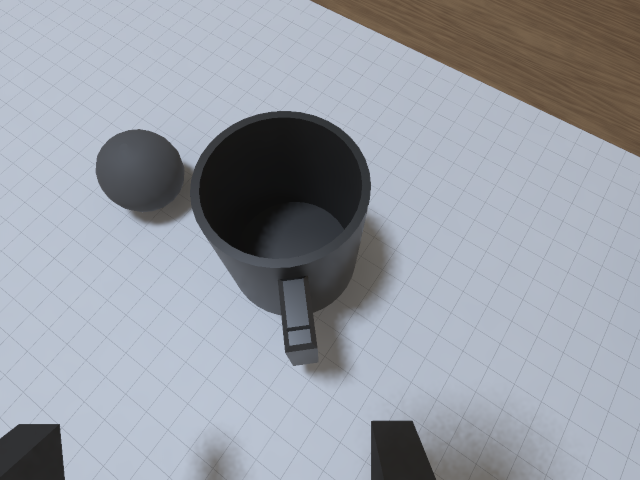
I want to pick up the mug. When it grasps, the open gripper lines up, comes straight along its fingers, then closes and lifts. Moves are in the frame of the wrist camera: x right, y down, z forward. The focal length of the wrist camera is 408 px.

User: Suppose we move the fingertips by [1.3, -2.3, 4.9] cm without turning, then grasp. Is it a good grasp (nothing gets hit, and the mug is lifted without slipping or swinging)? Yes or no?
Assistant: Yes

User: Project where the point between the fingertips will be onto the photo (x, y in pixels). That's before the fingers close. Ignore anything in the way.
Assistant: [284, 322]

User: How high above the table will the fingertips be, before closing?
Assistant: 6.4 cm

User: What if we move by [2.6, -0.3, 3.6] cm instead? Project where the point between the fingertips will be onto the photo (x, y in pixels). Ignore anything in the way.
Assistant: [318, 390]

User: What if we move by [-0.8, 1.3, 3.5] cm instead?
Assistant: [220, 438]

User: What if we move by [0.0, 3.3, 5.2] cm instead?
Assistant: [251, 466]

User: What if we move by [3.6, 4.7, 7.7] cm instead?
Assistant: [342, 468]
